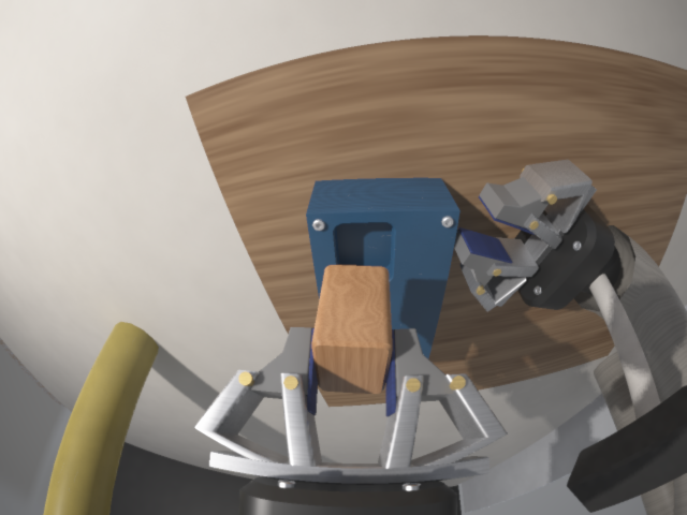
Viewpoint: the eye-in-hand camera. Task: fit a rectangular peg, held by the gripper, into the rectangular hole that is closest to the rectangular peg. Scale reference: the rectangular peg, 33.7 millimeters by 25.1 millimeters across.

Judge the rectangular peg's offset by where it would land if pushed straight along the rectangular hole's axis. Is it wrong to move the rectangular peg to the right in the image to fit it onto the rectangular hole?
No
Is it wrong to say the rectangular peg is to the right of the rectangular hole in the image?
Yes
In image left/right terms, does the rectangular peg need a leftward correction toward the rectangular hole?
No
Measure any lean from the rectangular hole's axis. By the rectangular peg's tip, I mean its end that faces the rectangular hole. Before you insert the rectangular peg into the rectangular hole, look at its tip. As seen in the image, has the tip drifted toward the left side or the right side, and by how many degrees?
The right side, 2 degrees
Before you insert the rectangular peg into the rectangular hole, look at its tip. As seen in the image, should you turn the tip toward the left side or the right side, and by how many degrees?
The left side, 2 degrees
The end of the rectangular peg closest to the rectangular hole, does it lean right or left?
It leans right.
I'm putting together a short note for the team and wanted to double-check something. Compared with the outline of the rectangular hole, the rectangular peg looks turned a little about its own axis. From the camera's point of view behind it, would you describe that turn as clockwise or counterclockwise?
Clockwise
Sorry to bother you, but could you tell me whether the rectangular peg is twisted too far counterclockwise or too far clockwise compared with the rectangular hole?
Clockwise
